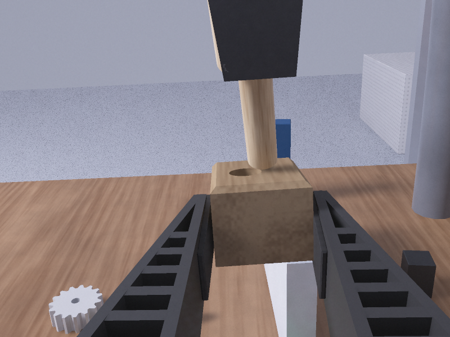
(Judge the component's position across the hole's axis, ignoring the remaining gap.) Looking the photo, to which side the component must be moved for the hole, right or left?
Left
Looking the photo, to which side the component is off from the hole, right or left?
Right
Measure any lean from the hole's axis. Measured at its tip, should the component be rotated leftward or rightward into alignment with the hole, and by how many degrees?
Leftward, 2°
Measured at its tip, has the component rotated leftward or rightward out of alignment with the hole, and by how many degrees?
Rightward, 2°
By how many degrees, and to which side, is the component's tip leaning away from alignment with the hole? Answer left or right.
2 degrees, right
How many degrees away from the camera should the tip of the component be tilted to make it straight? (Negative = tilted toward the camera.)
-30°
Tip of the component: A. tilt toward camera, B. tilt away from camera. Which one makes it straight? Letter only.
A
